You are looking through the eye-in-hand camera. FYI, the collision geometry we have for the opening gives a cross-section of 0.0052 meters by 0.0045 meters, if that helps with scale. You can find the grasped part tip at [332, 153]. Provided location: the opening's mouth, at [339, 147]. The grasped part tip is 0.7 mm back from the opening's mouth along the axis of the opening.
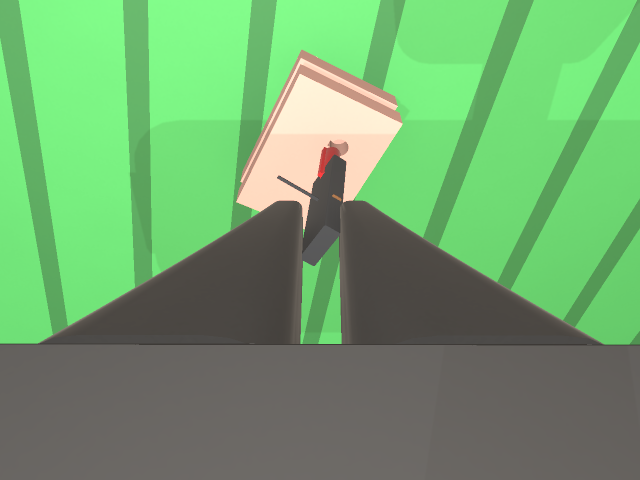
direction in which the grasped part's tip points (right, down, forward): [0.08, -0.58, 0.81]
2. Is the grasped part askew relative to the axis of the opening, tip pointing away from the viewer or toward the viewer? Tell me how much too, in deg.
2 degrees away
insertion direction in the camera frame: [-0.01, -0.61, 0.79]
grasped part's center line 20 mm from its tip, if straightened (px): [334, 198]
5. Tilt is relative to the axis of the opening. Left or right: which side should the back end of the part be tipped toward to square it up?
Right
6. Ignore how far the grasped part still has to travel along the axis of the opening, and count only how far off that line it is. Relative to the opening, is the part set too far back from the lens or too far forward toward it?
Too far back from the lens, 1.0 mm.
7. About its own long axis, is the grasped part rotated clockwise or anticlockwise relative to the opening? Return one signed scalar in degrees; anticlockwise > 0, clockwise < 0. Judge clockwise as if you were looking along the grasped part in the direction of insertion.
-5
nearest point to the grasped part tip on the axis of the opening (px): [339, 149]
